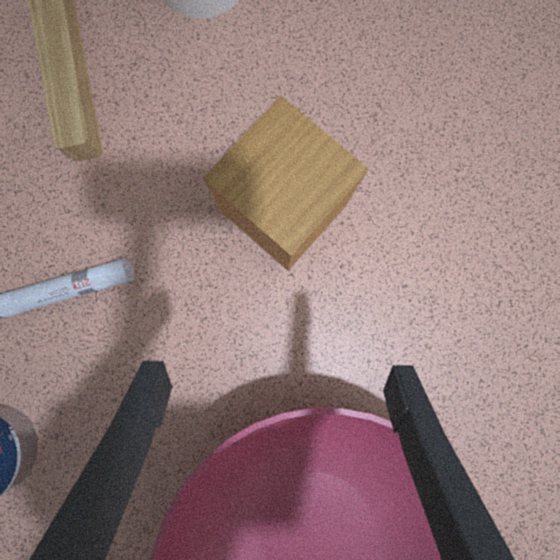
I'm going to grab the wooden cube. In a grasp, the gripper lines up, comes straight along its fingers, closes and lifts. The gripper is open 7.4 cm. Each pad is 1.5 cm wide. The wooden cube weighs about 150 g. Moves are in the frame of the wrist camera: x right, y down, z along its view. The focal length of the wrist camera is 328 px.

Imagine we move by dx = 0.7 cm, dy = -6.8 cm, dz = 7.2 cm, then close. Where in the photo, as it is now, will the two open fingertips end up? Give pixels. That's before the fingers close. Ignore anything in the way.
(225, 215) and (357, 218)

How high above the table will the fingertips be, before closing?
5.2 cm

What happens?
It slips out as the fingers close.
